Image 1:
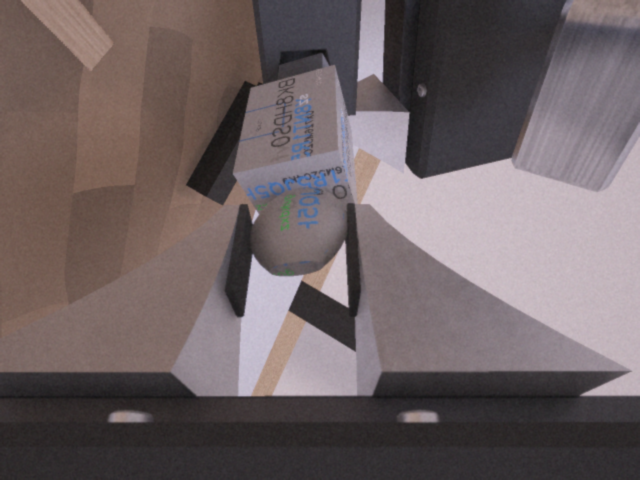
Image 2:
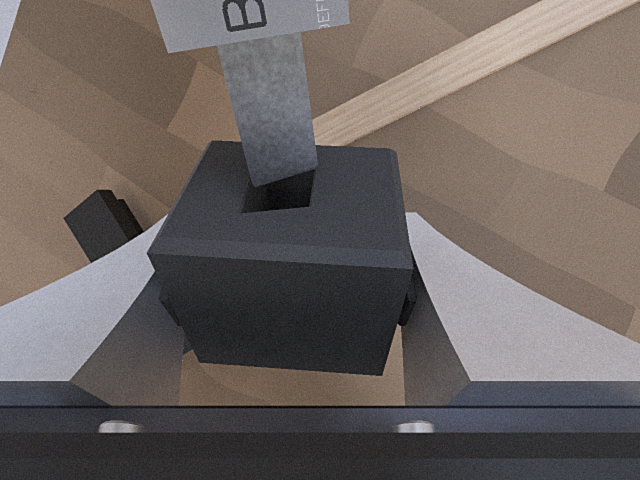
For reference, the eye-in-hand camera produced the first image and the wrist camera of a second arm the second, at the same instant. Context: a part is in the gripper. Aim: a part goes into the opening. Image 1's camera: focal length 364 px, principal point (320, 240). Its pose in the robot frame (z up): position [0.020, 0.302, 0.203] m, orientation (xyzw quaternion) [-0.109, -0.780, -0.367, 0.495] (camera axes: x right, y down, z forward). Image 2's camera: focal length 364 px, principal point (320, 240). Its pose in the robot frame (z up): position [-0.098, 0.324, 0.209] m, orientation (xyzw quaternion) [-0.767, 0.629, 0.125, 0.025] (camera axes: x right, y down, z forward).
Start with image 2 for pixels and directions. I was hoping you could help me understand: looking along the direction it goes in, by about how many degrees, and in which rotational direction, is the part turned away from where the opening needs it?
15° counterclockwise

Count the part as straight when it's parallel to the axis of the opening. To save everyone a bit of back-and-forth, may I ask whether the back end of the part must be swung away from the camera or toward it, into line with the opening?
Toward

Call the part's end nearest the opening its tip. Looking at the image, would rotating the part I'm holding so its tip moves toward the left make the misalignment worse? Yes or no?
No

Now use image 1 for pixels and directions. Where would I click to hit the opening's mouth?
(304, 69)

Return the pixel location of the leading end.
(305, 73)

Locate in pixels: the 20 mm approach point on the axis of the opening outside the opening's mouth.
(310, 93)

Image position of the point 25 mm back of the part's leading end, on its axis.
(303, 117)

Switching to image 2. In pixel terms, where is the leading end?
(281, 157)

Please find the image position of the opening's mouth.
(282, 178)

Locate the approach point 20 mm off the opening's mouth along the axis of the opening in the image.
(274, 74)

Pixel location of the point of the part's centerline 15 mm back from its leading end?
(265, 72)

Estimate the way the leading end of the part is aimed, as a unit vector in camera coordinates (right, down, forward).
[0.12, 0.79, 0.60]

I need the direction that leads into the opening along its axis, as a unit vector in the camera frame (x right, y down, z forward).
[-0.01, 0.71, 0.71]

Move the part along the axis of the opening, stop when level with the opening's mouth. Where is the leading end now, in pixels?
(283, 178)

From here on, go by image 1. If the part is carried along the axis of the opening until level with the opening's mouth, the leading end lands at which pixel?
(304, 68)

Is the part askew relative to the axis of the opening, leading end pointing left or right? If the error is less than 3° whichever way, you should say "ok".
Right
